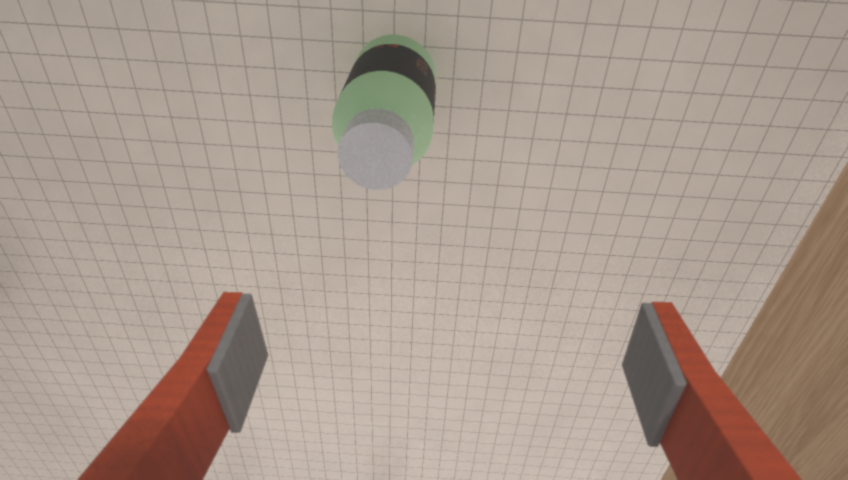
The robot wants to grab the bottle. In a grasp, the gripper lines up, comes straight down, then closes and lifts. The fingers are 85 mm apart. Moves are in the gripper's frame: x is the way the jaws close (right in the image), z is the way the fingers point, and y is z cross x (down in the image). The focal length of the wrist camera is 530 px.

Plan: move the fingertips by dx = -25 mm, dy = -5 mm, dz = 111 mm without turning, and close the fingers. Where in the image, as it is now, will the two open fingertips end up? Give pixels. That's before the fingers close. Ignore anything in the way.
(276, 110) and (491, 112)

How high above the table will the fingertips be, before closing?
65 mm

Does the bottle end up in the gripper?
Yes
